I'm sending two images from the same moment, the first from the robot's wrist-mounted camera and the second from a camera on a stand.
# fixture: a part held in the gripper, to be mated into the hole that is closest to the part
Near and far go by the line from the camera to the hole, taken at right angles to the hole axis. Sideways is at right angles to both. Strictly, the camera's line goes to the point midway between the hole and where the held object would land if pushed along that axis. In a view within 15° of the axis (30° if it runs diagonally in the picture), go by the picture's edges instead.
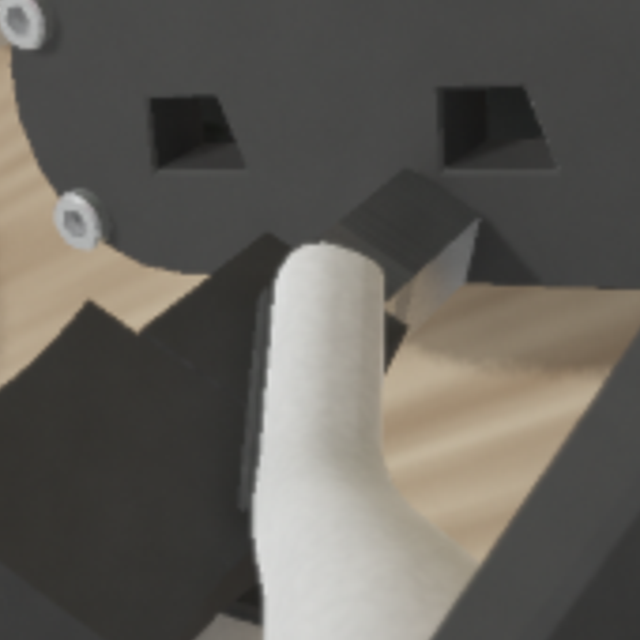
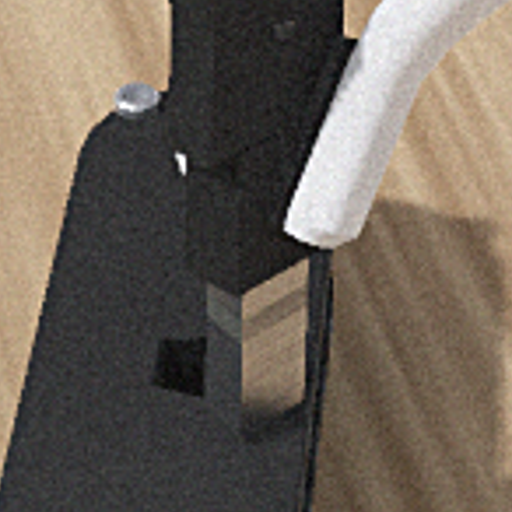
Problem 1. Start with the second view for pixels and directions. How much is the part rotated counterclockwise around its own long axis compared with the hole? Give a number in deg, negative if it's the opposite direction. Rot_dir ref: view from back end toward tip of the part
-38
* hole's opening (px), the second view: (189, 363)
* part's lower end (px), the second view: (250, 408)
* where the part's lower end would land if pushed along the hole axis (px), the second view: (250, 413)
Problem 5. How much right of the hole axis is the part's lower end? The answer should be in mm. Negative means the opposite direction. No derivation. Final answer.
6
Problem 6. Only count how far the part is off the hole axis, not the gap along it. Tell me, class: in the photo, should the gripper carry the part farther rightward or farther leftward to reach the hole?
It should carry it farther leftward.
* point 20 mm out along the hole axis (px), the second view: (189, 214)
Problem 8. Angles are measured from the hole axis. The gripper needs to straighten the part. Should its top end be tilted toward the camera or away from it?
toward
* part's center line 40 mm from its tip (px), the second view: (257, 67)
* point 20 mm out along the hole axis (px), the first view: (339, 233)
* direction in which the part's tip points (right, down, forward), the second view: [0.02, 0.88, 0.48]
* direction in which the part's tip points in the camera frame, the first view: [0.44, -0.32, 0.84]
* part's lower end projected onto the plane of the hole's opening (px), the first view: (435, 215)
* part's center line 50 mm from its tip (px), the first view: (56, 546)
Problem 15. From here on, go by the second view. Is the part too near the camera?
Yes
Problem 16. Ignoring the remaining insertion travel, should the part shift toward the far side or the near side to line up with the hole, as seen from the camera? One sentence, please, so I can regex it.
It should shift toward the far side.
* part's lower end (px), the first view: (430, 219)
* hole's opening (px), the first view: (489, 129)
